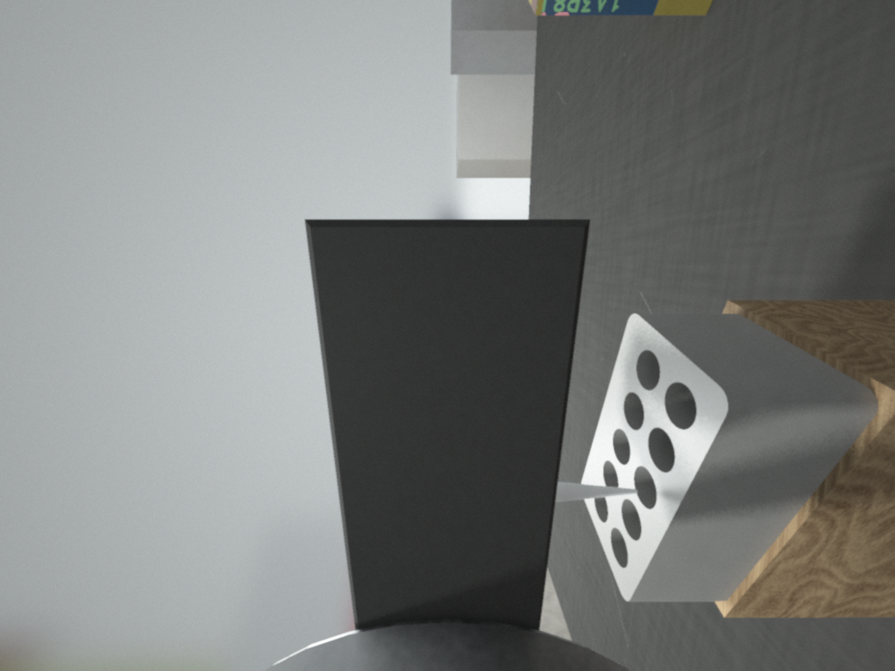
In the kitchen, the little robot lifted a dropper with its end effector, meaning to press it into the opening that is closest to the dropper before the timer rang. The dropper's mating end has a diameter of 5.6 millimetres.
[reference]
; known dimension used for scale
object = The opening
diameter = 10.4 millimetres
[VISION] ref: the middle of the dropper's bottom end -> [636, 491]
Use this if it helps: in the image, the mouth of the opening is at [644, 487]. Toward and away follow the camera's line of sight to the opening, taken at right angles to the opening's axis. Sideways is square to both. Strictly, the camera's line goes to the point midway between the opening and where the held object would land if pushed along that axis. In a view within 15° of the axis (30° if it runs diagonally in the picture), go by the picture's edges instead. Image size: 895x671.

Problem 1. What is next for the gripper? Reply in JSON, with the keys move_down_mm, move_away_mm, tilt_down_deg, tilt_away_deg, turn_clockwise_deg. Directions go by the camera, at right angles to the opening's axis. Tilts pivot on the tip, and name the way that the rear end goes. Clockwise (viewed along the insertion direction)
{"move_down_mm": -1.0, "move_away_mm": 1.2, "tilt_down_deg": 0, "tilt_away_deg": 0, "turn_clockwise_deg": 0}
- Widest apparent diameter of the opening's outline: 45 px
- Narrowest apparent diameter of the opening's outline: 20 px
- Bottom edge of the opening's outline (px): [649, 509]
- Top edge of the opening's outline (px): [640, 465]
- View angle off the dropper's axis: 63 deg
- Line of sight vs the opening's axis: 62 deg
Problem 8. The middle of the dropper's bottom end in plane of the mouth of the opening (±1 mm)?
No
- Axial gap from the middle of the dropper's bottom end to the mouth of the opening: 3.0 mm
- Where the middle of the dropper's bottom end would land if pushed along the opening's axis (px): [648, 491]
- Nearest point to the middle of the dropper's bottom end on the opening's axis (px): [633, 487]
